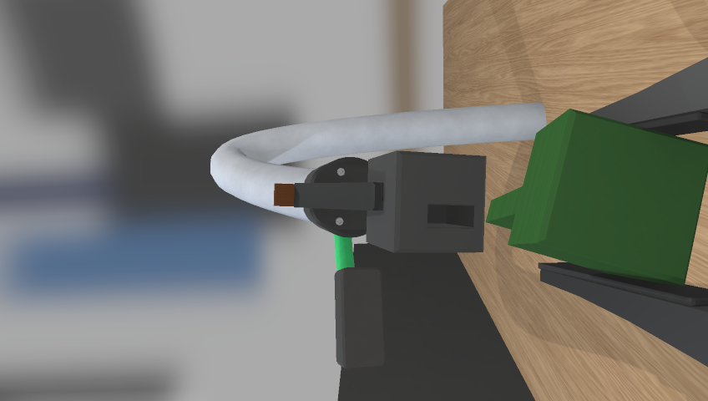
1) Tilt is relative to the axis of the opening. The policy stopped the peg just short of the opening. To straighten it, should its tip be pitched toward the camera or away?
Its tip should be pitched toward the camera.

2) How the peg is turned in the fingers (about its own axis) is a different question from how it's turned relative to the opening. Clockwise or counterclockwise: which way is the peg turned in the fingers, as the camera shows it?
clockwise

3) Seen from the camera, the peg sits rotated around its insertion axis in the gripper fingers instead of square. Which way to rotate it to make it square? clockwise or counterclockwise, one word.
counterclockwise

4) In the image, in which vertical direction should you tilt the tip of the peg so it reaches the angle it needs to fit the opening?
Up

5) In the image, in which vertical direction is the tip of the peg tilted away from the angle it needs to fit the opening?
Down

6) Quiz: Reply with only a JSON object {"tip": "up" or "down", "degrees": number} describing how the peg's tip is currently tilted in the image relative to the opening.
{"tip": "down", "degrees": 6}

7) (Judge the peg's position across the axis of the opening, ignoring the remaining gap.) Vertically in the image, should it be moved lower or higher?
Lower

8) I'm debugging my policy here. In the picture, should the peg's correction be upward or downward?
Downward

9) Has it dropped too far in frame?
No

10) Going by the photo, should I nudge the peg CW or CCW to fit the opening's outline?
Nudge it 16° CCW.

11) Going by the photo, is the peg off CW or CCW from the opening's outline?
It's off 16° CW.

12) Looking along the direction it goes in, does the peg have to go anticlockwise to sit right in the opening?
Yes

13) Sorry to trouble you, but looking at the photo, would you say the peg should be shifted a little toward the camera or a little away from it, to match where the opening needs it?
toward
